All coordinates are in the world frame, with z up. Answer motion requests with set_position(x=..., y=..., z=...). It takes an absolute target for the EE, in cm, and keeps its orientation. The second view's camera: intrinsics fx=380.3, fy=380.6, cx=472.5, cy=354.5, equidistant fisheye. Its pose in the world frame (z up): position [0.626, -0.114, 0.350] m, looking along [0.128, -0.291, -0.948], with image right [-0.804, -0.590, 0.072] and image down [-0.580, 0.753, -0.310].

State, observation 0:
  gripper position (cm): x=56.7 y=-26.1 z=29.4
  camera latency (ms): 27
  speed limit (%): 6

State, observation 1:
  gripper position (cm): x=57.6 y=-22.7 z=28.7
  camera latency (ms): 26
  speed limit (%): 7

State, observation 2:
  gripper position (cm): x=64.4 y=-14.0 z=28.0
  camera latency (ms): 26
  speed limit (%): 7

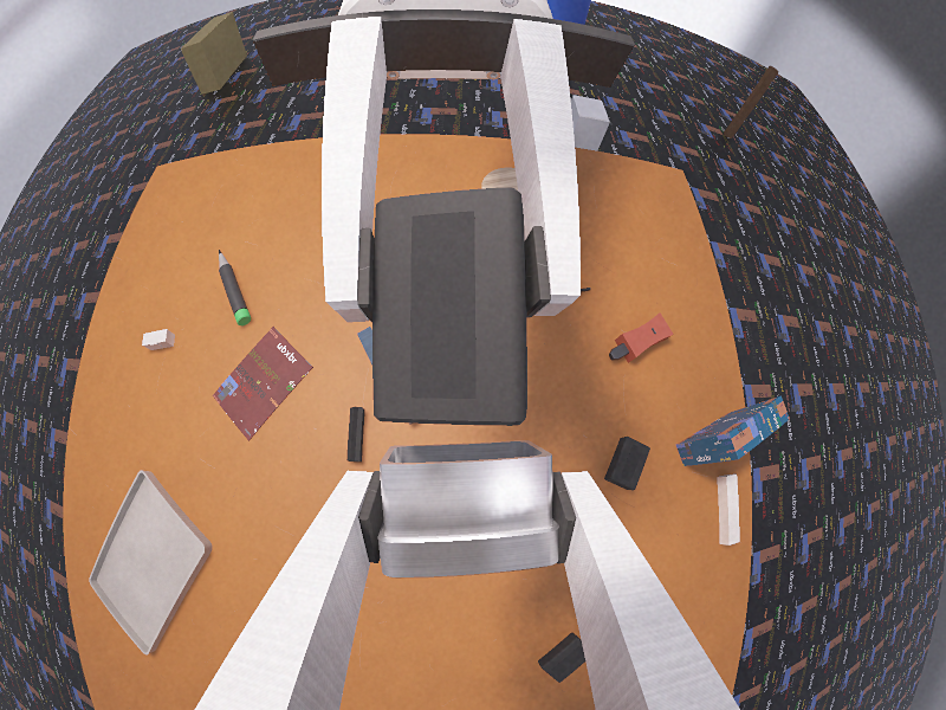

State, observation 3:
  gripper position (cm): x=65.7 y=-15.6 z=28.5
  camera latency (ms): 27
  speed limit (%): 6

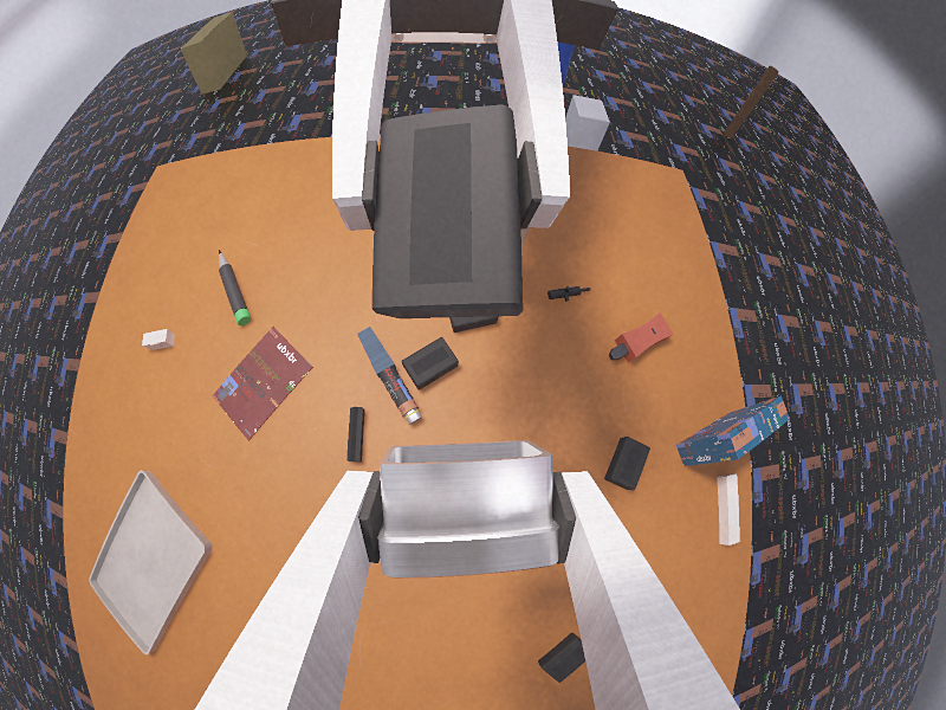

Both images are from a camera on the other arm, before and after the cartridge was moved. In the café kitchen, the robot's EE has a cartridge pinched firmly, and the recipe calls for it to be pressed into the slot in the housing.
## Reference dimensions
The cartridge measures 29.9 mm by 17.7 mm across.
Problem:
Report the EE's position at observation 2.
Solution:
x=64.4 y=-14.0 z=28.0

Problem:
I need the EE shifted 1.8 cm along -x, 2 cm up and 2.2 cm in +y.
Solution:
set_position(x=63.9, y=-13.4, z=30.5)
